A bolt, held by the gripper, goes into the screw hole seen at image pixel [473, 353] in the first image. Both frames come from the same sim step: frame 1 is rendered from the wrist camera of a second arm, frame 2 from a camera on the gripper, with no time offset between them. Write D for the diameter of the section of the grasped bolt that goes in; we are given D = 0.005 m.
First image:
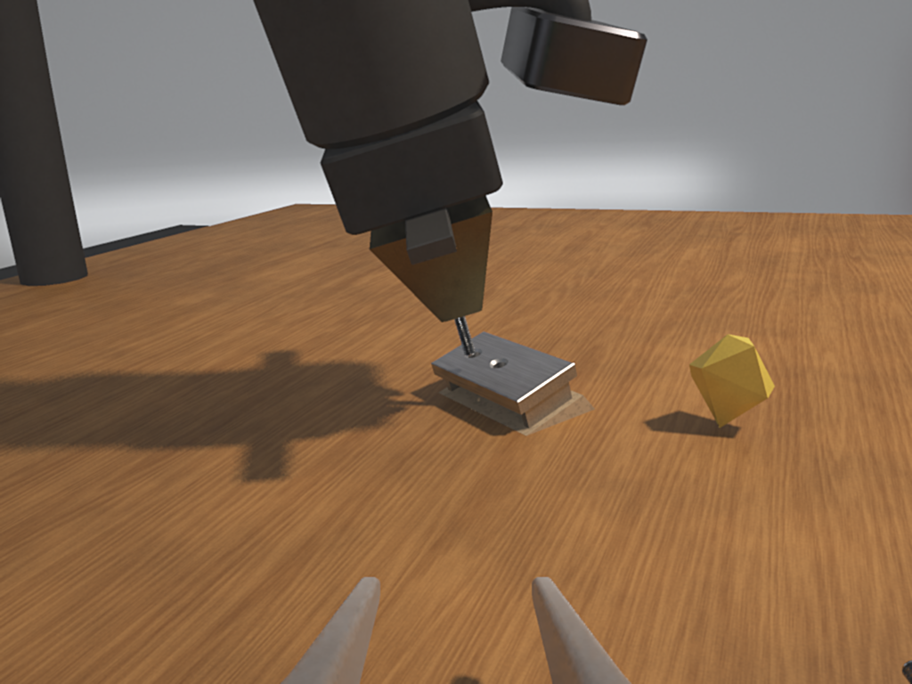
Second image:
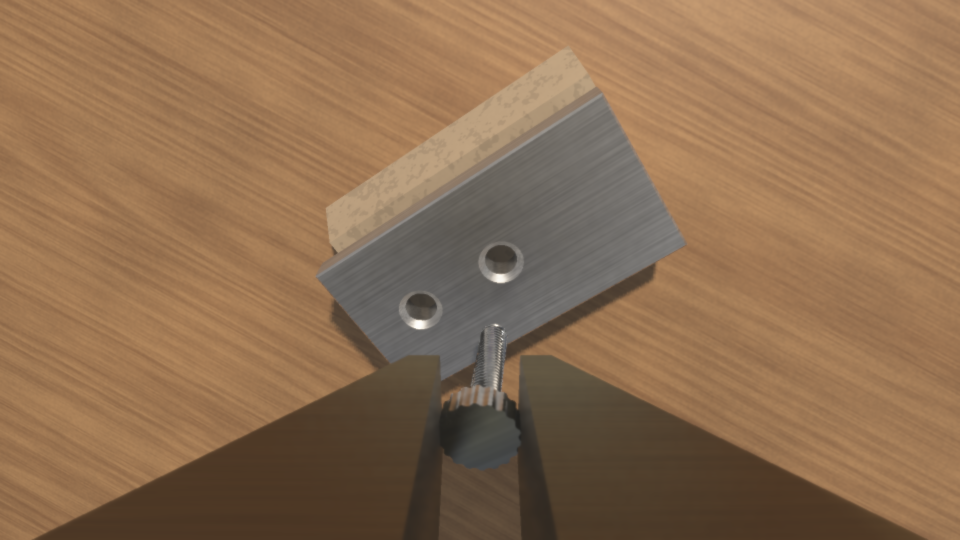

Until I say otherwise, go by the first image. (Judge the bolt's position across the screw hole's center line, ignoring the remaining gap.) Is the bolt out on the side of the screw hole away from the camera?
No
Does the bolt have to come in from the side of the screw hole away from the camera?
No
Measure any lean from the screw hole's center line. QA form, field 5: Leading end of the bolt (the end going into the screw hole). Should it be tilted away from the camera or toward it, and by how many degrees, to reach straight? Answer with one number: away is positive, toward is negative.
6°
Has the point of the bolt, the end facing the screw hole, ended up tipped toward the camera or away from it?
Toward the camera
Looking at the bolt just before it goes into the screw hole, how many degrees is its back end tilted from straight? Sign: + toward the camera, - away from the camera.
-6°
